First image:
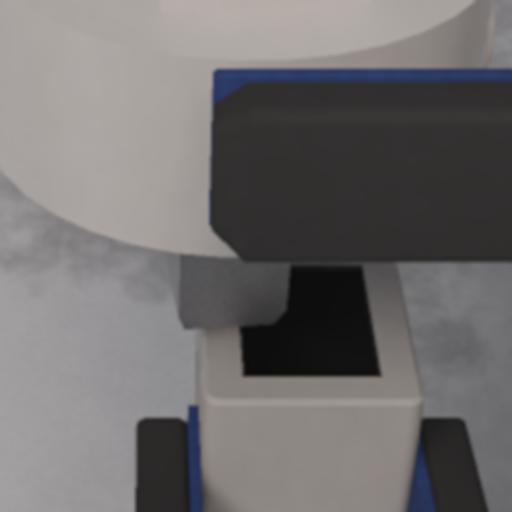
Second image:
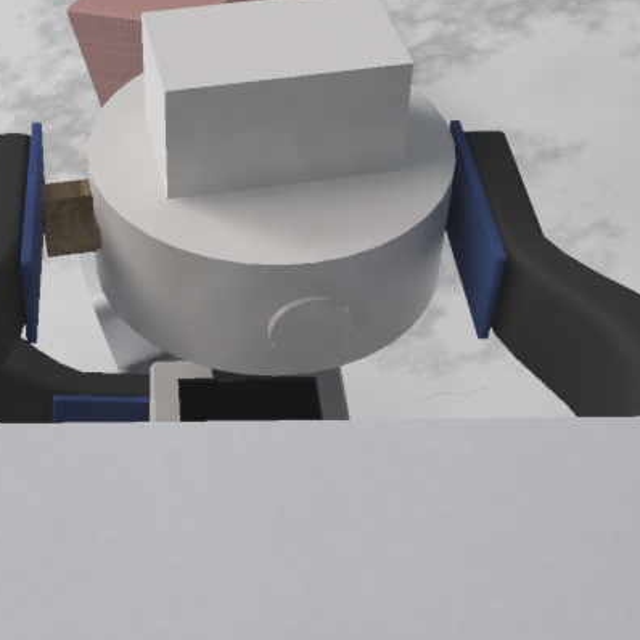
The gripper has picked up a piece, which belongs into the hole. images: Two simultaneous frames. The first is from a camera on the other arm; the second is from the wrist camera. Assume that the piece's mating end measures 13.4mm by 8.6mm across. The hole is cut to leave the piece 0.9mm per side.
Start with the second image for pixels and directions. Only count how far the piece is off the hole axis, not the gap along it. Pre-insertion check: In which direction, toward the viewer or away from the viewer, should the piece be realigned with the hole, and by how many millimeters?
Toward the viewer, 7 mm
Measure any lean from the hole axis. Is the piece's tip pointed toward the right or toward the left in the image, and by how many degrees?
Toward the right, 2°
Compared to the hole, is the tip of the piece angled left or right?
Right.
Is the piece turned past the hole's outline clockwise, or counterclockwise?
counterclockwise
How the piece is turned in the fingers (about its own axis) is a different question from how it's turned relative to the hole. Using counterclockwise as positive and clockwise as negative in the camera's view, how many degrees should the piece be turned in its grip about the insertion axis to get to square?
-8°
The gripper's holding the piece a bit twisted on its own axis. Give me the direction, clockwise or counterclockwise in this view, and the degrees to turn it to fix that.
Clockwise, 8°
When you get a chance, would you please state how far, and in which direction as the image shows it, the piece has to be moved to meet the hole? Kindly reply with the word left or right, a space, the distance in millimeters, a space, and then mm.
left 1 mm
